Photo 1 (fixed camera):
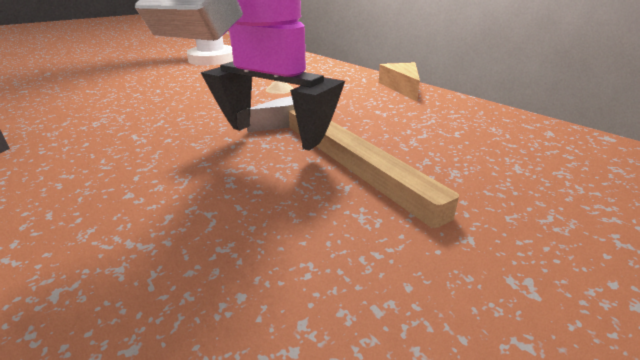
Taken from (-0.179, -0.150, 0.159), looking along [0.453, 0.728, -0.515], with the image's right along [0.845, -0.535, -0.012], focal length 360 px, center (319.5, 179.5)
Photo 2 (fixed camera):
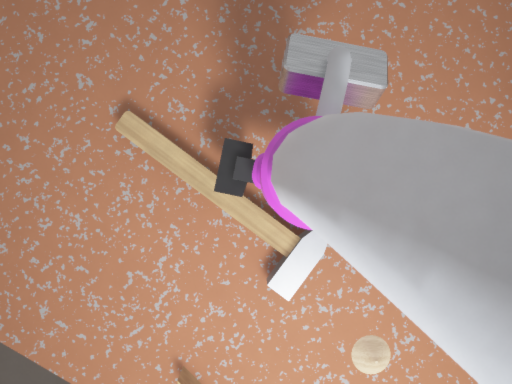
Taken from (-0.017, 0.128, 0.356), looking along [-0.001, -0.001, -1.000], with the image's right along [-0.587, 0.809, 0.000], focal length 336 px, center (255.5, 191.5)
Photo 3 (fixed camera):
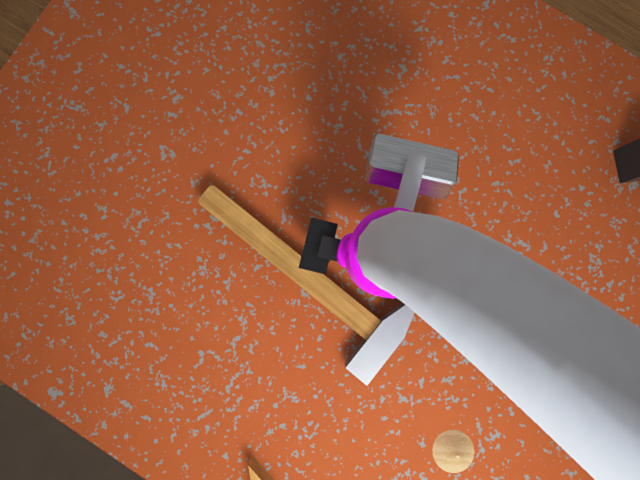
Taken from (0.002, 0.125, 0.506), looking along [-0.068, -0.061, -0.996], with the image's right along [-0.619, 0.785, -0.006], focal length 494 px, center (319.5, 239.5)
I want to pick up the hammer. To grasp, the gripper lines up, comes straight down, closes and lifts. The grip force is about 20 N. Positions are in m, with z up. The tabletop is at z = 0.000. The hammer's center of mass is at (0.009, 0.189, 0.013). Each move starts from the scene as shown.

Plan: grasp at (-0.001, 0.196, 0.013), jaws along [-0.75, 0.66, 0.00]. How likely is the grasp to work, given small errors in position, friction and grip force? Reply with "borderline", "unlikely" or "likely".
borderline

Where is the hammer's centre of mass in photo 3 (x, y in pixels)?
(369, 331)

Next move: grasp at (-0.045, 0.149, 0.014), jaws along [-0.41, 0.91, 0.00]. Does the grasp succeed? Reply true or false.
false

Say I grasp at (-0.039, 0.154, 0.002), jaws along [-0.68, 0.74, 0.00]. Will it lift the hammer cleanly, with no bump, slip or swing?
No

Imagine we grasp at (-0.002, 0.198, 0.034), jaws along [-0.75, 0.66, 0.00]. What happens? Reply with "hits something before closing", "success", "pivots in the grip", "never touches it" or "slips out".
never touches it

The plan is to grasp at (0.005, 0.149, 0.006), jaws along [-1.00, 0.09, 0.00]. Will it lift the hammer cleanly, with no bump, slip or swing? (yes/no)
yes
